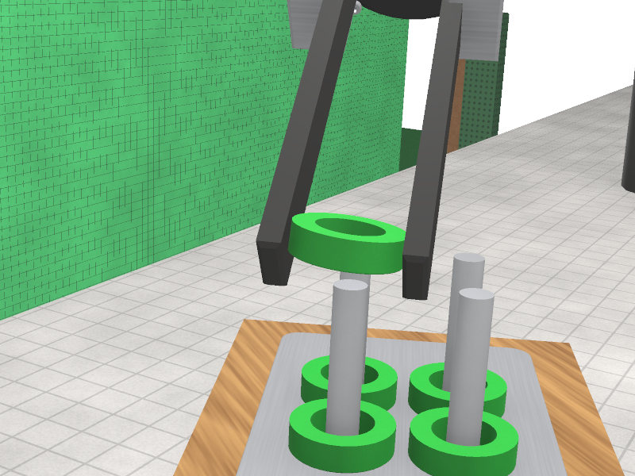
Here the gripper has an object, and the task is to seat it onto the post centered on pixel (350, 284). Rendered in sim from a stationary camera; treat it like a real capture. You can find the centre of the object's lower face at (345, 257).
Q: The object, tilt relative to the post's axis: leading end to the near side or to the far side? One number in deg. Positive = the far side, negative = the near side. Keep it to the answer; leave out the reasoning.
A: -3
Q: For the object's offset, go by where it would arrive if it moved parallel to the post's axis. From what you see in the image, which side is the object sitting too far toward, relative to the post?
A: The left
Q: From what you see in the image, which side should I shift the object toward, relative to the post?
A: The right
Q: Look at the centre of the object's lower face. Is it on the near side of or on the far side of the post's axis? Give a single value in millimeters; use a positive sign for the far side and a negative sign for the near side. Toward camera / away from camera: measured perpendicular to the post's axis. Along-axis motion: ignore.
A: -10.8
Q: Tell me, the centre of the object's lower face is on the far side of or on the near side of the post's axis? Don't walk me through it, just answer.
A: Near side
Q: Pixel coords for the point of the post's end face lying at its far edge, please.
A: (350, 279)
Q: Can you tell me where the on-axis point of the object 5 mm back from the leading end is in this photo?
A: (349, 236)
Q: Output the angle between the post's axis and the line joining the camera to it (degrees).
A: 72
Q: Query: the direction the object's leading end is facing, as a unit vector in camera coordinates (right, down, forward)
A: [-0.14, 0.96, 0.22]
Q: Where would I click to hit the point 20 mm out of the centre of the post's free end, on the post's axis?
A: (355, 205)
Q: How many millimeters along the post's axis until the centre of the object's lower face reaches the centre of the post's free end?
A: 10.1 mm
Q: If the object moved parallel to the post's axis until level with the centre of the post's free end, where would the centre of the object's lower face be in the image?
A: (343, 298)
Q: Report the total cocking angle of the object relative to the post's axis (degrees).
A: 6
